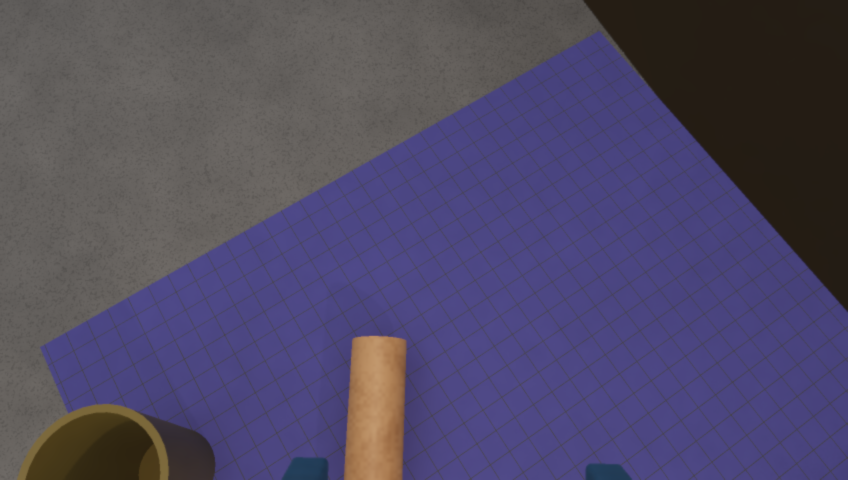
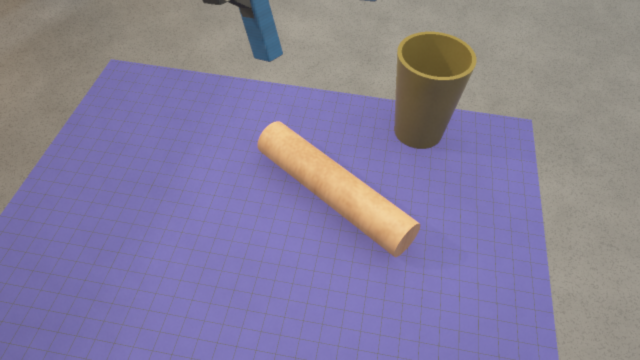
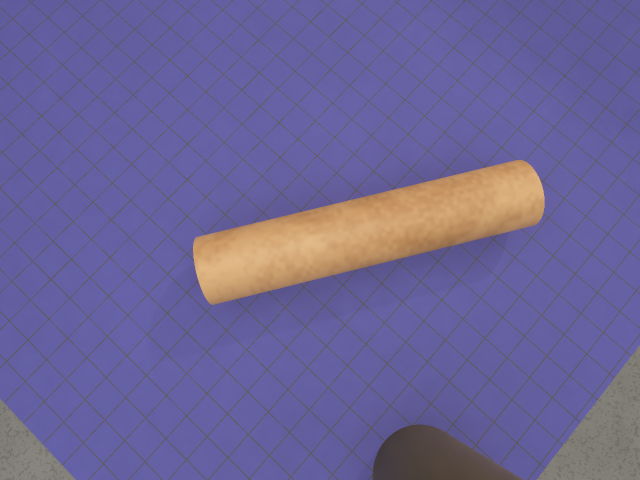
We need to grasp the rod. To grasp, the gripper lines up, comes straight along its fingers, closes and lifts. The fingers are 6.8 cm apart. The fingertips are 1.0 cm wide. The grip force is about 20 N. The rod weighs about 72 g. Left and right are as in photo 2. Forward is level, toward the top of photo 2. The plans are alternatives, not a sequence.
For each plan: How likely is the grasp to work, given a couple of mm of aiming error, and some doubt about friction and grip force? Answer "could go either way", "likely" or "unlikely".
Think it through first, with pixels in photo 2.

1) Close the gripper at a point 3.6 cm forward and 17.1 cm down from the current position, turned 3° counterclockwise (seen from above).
Open fingertips: (287, 205) and (341, 158)
Their height above the table: 1.7 cm
Way in: clear.
The fingers overlap it by 1.7 cm from their tips.
Width at the pads: 3.1 cm
Once gripped, the pads press on it about 5° from head-on.
Weight: about 72 g
Center of mass: (334, 184)
The pads can hold that.
Answer: likely

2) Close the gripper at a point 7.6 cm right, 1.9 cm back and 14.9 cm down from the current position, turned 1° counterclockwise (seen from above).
Open fingertips: (392, 251) and (447, 196)
Their height above the table: 3.9 cm
Way in: clear.
Between the pads: nothing. They close 1.8 cm to the side of it.
Answer: unlikely

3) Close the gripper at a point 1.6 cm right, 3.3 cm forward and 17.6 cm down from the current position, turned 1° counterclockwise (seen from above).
Open fingertips: (305, 212) and (361, 166)
Their height above the table: 1.2 cm
Way in: clear.
The fingers overlap it by 2.3 cm from their tips.
Width at the pads: 3.1 cm
Once gripped, the pads press on it head-on.
Weight: about 72 g
Center of mass: (334, 184)
The pads can hold that.
Answer: likely

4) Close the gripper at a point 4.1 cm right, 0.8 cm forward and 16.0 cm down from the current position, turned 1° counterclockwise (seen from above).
Open fingertips: (339, 227) and (396, 177)
Their height above the table: 2.9 cm
Way in: clear.
The fingers overlap it by 0.5 cm from their tips.
They meet a corner or a slope.
That's too steep for friction to hold.
Answer: unlikely

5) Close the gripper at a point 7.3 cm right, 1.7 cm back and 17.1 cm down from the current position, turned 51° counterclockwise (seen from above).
Open fingertips: (401, 202) and (422, 277)
Their height above the table: 1.7 cm
Way in: clear.
The fingers overlap it by 1.7 cm from their tips.
They meet a corner or a slope.
That's too steep for friction to hold.
Answer: unlikely

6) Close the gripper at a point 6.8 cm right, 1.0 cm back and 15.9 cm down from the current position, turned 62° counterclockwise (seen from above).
Open fingertips: (388, 186) and (426, 257)
Their height above the table: 3.0 cm
Way in: clear.
The fingers overlap it by 0.4 cm from their tips.
They meet a corner or a slope.
That's too steep for friction to hold.
Answer: unlikely
